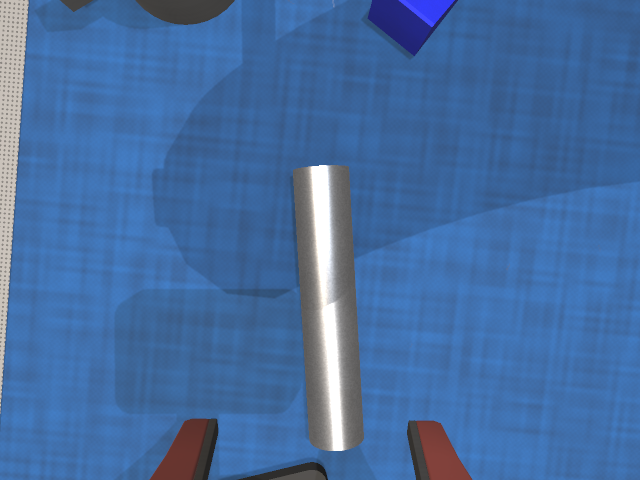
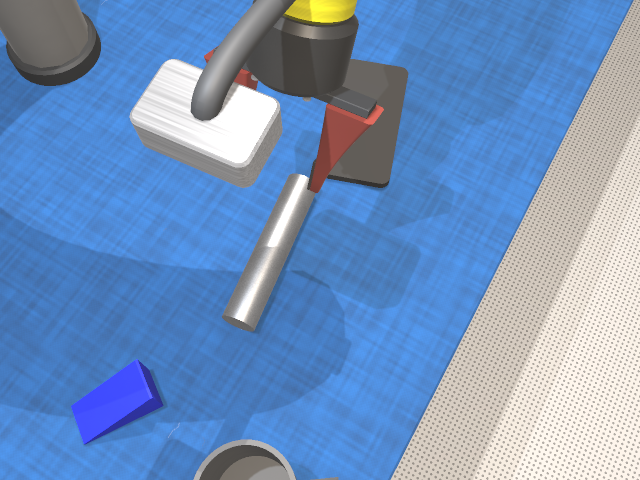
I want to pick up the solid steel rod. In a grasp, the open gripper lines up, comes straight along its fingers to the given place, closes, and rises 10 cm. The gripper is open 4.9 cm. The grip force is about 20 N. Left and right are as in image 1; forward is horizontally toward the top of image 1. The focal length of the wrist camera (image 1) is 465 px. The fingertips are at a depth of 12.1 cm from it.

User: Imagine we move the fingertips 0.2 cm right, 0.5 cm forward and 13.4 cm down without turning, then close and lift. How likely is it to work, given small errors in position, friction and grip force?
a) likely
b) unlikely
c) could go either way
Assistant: a

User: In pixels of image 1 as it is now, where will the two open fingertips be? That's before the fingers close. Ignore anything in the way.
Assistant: (272, 307) and (362, 308)

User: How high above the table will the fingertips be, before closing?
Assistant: 0.8 cm

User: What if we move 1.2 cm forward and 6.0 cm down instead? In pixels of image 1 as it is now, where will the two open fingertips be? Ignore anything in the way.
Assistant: (250, 324) and (376, 326)

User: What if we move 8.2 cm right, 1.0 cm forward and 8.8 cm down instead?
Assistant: (442, 315) and (551, 316)

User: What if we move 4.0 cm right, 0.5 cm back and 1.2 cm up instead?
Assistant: (381, 466) and (589, 468)

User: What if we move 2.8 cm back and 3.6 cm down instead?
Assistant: (241, 459) and (385, 460)

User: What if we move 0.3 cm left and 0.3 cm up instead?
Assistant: (203, 429) and (398, 431)

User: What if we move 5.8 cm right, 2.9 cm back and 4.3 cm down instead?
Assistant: (408, 451) and (545, 452)
